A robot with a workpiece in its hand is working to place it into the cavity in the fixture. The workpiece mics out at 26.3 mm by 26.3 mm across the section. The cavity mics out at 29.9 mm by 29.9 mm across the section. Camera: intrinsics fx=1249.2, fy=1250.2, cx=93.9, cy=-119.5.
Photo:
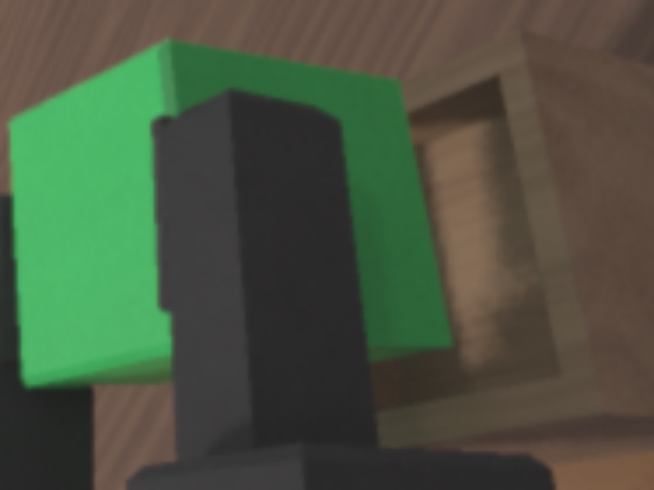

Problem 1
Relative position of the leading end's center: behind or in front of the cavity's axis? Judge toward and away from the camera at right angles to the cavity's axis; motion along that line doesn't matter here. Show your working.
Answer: Leading end at (334, 234), cavity at (419, 250)
Gap along the axis ≈ 8.2 mm
Pushed straight in, it lands at (391, 243)
Its miss has a component of 28.9 px away from the viewer
Scale that way ≈ 6.73 px/mm
Offset = 28.9 / 6.73 = 4.3 mm
Answer: Behind

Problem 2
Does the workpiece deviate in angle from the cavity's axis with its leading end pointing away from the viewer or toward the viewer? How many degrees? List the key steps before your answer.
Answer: Leading end at (334, 234)
30 mm back along its center line: (112, 219)
If it were straight, that would be at (99, 198)
The difference has a component of 14.3 px toward the viewer
At about 5.56 px/mm, that's 14.3 / 5.56 = 2.6 mm
Its back end leans asin(2.6 / 30) = 5° that way, so its leading end points away from the viewer
Answer: Away, 5 degrees

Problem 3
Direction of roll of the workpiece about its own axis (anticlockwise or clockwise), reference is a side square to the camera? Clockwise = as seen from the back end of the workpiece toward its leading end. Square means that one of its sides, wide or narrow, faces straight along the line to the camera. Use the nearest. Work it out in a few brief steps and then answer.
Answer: Across its leading end, its midline runs from (316, 122) to (355, 356)
Square to the camera, that would run from (336, 118) to (332, 357)
So it's rolled about 15° anticlockwise
Answer: Anticlockwise

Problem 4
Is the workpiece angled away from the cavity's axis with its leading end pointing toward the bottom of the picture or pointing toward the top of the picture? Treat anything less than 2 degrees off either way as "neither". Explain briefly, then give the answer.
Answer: Leading end at (334, 234)
30 mm back along its center line: (112, 219)
If it were straight, that would be at (99, 198)
The difference has a component of 18.6 px toward the bottom of the picture
At about 10.88 px/mm, that's 18.6 / 10.88 = 1.7 mm
Its back end leans asin(1.7 / 30) = 3° that way, so its leading end points toward the top of the picture
Answer: Up
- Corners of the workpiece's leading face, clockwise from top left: (242, 150), (400, 90), (449, 338), (272, 372)
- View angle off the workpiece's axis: 43 degrees
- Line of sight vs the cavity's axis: 45 degrees
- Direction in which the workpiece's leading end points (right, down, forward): [0.80, 0.21, 0.56]
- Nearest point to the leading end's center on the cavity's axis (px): (362, 241)
